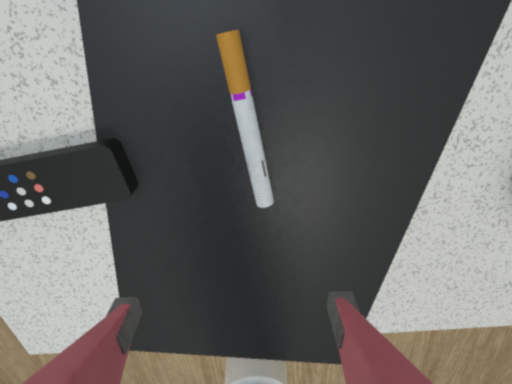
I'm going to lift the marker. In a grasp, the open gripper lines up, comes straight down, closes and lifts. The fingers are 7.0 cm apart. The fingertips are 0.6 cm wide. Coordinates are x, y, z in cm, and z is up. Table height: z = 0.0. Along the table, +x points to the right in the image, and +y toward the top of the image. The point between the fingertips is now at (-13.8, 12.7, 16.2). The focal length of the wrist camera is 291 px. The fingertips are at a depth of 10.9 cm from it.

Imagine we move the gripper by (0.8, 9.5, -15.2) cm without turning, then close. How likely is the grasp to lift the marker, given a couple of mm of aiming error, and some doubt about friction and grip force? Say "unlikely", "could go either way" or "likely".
unlikely
